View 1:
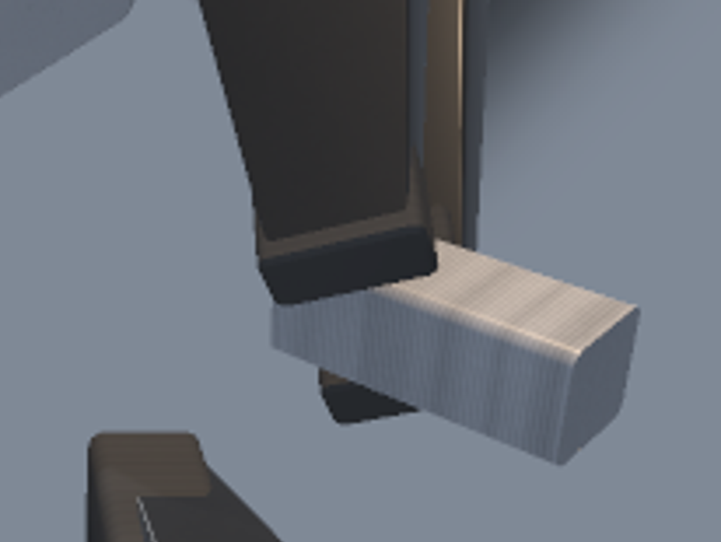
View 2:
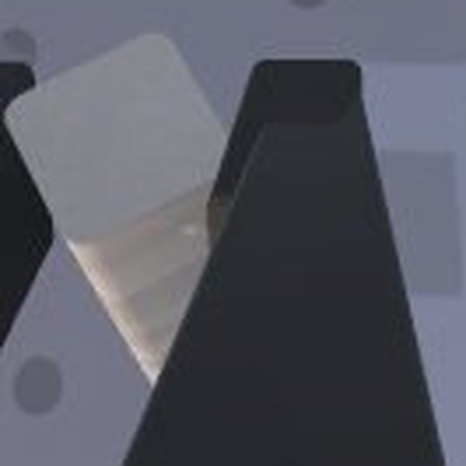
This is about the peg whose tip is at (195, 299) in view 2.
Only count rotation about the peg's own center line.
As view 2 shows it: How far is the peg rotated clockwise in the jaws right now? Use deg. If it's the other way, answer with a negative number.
-30.8

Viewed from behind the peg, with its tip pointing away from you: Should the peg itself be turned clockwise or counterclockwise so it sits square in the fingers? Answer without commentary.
Clockwise

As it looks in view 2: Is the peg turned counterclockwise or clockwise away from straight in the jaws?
Counterclockwise

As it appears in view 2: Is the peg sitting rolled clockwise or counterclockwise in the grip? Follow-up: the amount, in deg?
Counterclockwise, 30.8 deg
